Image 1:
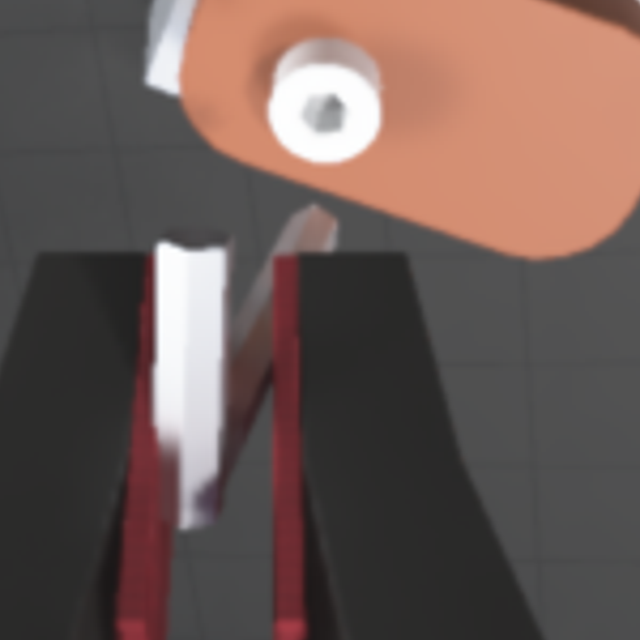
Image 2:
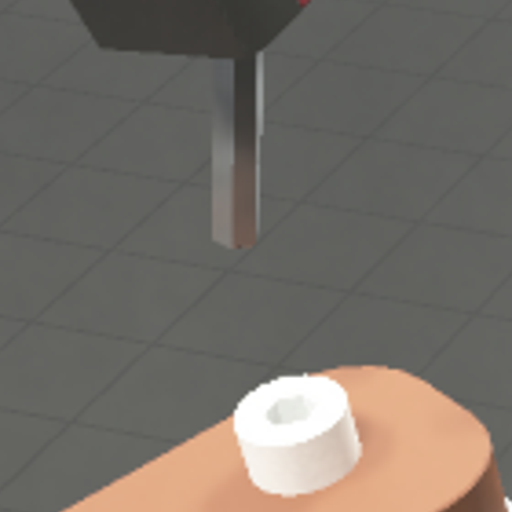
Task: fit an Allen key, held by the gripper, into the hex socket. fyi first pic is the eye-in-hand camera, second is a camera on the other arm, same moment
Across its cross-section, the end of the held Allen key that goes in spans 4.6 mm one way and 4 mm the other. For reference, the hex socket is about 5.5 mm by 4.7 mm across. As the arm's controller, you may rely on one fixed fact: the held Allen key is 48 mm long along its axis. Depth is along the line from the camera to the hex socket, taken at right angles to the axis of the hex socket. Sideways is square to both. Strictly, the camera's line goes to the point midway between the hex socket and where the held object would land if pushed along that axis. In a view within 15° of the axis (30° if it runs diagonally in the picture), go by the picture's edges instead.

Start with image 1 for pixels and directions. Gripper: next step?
Tilt the Allen key's back end 8 degrees right and 12 degrees away from the camera, pivoting on its tip. Twist it 19 degrees clockwise, as seen from its back end. Then slide it straight in.

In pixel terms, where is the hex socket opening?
(325, 115)

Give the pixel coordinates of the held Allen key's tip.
(314, 227)

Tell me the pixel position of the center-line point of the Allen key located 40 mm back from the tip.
(211, 435)

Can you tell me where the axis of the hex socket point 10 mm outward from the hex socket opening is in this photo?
(320, 167)

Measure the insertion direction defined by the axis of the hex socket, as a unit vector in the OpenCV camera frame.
[0.07, -0.48, 0.87]

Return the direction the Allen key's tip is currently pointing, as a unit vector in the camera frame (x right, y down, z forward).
[0.20, -0.27, 0.94]

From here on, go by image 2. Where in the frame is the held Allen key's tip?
(235, 237)

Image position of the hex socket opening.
(289, 407)

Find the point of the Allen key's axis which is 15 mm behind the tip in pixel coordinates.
(237, 102)

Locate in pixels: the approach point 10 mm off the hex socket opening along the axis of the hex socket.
(263, 325)

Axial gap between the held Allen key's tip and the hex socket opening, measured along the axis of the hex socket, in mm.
20.1 mm

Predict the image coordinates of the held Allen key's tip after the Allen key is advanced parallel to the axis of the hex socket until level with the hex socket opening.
(287, 406)

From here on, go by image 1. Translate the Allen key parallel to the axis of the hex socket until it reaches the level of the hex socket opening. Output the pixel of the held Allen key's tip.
(324, 118)

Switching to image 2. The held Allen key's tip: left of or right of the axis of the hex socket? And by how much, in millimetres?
left, 0.1 mm
